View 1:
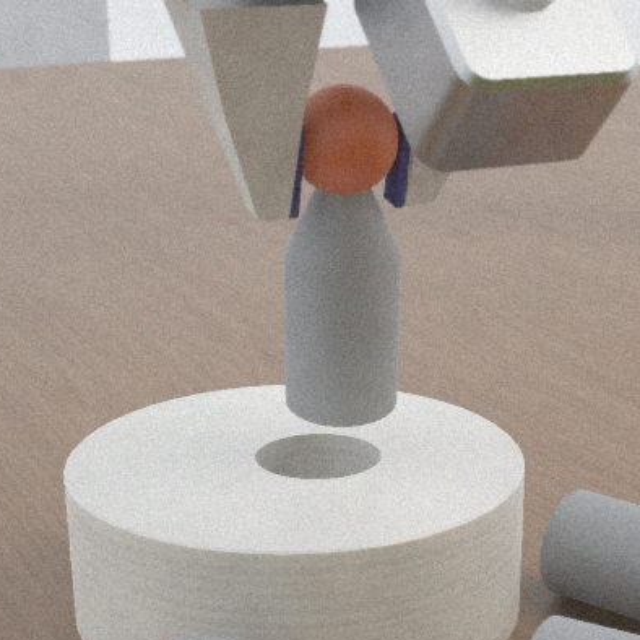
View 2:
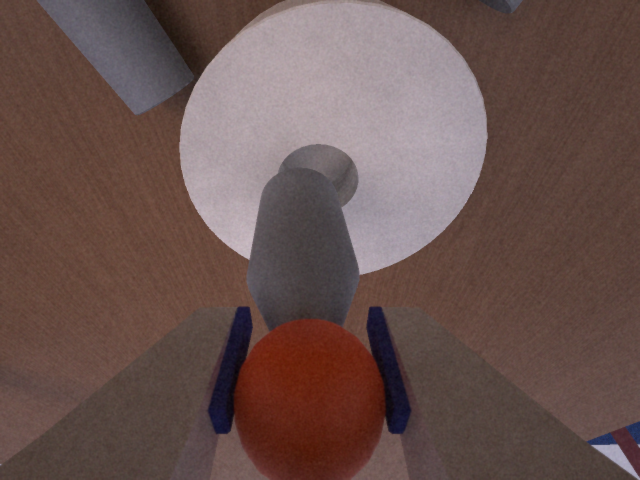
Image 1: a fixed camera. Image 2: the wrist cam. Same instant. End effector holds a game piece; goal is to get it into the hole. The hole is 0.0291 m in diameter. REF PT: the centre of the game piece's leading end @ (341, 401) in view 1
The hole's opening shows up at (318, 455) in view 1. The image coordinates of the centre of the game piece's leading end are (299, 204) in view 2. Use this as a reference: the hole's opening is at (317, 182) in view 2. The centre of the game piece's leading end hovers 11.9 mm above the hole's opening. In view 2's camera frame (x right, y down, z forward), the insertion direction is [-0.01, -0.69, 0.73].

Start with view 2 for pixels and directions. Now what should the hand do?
Tilt the game piece's back end 3° left and 8° farther from the camera, pivoting on its leading end. Move the game piece 0.0062 m right. Then push it straight in.
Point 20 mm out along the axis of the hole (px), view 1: (316, 372)
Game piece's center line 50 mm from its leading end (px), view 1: (343, 191)
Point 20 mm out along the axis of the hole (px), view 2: (319, 218)
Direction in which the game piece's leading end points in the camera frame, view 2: [-0.05, -0.58, 0.81]
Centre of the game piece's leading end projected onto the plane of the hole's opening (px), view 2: (300, 184)
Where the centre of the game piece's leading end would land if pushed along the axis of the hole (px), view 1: (341, 450)
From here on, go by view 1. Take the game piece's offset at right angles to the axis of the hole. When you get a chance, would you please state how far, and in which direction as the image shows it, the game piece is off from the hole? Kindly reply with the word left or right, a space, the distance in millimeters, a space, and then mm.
right 5.4 mm
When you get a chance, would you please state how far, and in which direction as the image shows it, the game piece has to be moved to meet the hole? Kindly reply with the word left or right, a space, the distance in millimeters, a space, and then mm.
left 5.4 mm
